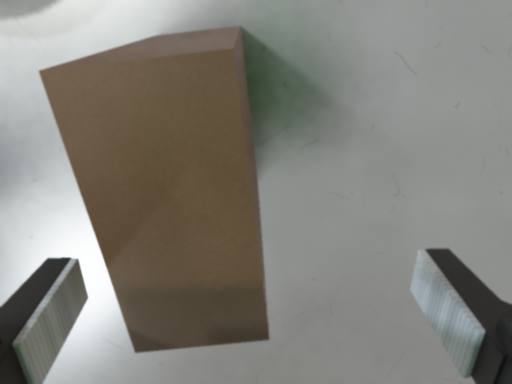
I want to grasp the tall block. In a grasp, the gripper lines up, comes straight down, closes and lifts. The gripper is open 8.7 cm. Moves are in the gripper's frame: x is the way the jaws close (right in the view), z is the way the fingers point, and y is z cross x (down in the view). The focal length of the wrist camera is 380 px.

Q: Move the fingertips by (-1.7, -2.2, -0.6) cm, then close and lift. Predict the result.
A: It's held firmly, and lifts cleanly.
